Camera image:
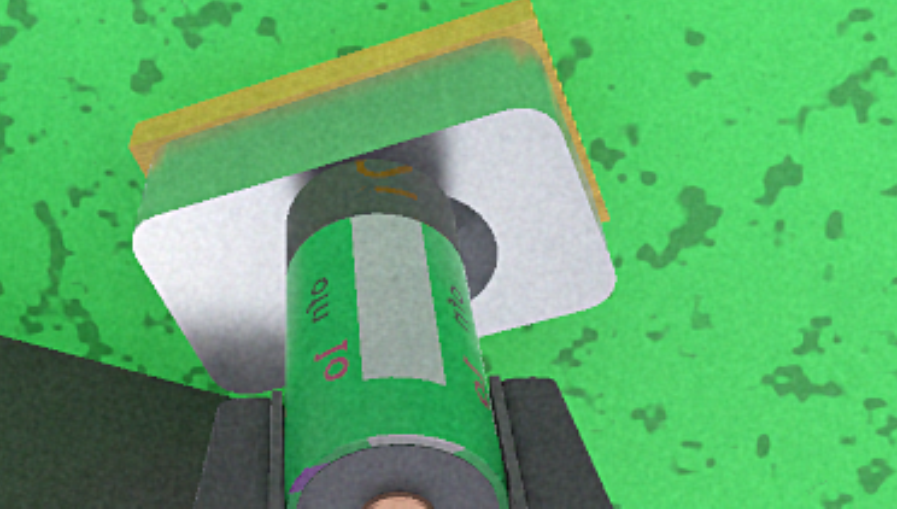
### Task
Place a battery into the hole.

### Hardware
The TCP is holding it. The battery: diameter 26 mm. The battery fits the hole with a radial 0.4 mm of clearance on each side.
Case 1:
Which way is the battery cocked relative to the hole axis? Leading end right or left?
left
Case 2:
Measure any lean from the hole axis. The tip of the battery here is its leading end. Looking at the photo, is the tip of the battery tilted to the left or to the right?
To the left.
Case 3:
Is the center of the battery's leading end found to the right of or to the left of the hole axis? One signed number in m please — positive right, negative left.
-0.0067
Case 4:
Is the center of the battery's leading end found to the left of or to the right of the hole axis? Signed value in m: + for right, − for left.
-0.0067
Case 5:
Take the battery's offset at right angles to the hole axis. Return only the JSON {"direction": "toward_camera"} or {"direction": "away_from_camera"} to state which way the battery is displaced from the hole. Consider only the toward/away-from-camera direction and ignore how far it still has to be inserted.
{"direction": "toward_camera"}
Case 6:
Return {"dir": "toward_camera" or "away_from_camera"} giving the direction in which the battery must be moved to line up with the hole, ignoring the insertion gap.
{"dir": "away_from_camera"}
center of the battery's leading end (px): (369, 225)
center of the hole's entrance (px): (413, 256)
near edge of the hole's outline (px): (411, 190)
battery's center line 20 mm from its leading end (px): (378, 322)
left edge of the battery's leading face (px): (286, 230)
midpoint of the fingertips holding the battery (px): (387, 410)
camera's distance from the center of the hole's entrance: 19.2 cm
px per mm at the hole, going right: 6.3
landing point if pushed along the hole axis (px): (369, 210)
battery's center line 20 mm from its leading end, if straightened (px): (372, 324)
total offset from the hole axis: 0.0118 m
